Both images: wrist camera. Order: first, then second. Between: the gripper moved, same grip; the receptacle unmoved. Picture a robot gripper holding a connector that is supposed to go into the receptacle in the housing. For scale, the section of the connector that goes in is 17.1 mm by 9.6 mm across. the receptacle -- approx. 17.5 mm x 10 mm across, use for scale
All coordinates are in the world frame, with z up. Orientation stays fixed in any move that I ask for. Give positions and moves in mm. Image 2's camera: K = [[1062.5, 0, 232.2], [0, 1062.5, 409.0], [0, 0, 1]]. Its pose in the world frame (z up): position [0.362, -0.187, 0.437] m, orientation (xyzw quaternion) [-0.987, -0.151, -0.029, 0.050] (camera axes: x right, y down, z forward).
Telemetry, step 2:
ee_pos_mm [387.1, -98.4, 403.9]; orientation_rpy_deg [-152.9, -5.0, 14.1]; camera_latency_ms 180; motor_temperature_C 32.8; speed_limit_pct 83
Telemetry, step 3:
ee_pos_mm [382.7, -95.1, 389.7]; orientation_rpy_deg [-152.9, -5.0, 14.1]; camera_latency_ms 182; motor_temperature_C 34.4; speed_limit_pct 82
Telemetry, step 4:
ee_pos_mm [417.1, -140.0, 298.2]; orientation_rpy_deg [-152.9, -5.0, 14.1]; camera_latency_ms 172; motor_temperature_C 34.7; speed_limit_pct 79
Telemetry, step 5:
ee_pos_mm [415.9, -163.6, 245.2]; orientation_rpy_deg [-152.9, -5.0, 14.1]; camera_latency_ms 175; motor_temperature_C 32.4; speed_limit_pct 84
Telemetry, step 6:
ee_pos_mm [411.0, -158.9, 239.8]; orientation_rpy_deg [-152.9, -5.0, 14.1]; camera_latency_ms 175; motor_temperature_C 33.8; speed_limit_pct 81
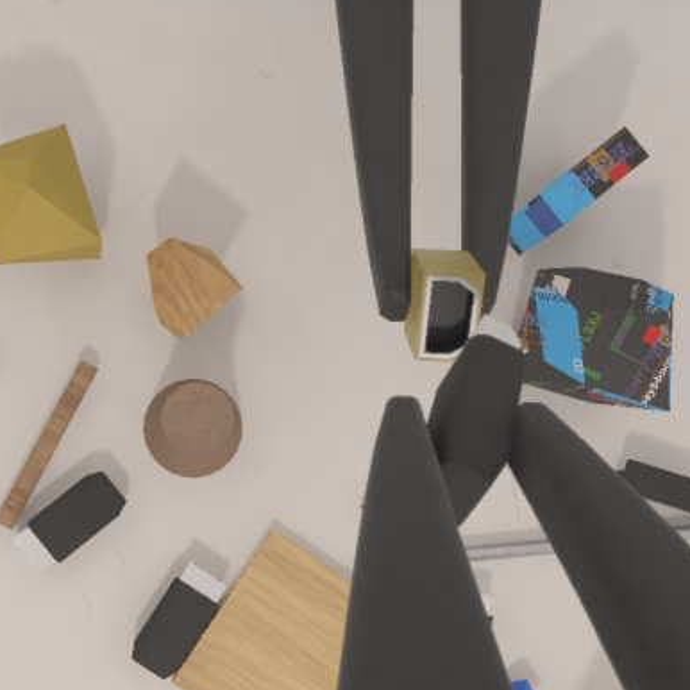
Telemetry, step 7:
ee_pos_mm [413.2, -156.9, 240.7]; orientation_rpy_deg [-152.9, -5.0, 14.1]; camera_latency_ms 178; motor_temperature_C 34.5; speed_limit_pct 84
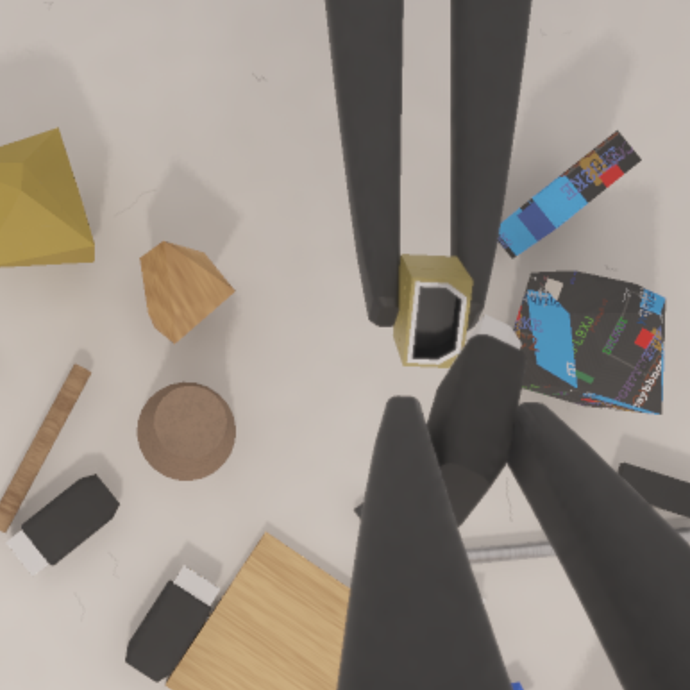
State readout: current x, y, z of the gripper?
[413.2, -156.9, 240.7]

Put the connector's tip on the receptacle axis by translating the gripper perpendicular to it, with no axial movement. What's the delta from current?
[-5.5, -3.4, -1.5]
